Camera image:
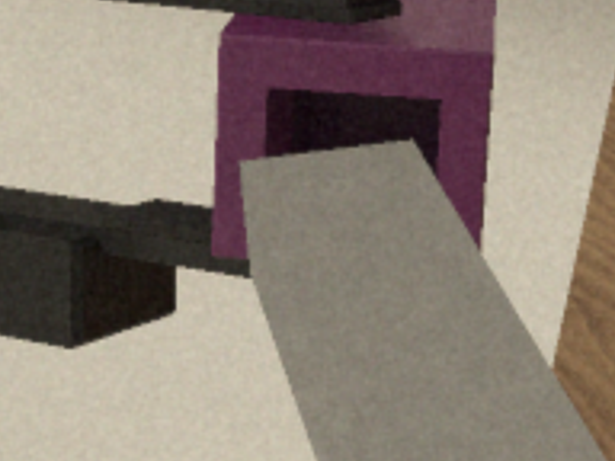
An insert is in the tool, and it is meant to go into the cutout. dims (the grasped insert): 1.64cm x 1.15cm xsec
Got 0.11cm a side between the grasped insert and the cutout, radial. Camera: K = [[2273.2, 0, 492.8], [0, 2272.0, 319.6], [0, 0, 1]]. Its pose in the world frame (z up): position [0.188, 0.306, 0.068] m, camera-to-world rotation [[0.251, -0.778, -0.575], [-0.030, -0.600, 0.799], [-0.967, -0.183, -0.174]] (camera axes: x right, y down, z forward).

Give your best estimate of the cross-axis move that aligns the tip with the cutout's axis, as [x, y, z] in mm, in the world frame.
[-1.6, -0.6, -0.2]
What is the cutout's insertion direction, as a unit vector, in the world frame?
[-0.34, 0.93, -0.12]
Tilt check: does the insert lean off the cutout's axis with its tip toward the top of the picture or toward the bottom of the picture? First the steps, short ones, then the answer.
Tip at (331, 207)
30 mm back along its center line: (391, 336)
If it were straight, that would be at (304, 291)
The difference has a component of 47.7 px toward the bottom of the picture
At about 11.69 px/mm, that's 47.7 / 11.69 = 4.1 mm
Its back end leans asin(4.1 / 30) = 8° that way, so its tip points toward the top of the picture
So: Up
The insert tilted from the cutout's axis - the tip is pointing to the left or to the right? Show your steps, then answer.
Tip at (331, 207)
30 mm back along its center line: (391, 336)
If it were straight, that would be at (304, 291)
The difference has a component of 85.0 px to the right
At about 12.16 px/mm, that's 85.0 / 12.16 = 7.0 mm
Its back end leans asin(7.0 / 30) = 13° that way, so its tip points to the left
So: Left
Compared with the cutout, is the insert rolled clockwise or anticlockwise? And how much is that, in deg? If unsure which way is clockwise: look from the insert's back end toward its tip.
8 deg anticlockwise
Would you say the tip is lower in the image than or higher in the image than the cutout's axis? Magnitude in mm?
1.7 mm higher
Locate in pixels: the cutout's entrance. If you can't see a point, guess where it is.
(351, 156)
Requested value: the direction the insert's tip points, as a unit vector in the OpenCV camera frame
[-0.23, -0.40, 0.89]
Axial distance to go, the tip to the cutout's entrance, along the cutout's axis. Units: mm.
Hard to tell when looking along the axis: roughly 25 to 51 mm. A look from the side would help.
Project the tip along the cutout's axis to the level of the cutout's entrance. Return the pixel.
(352, 140)
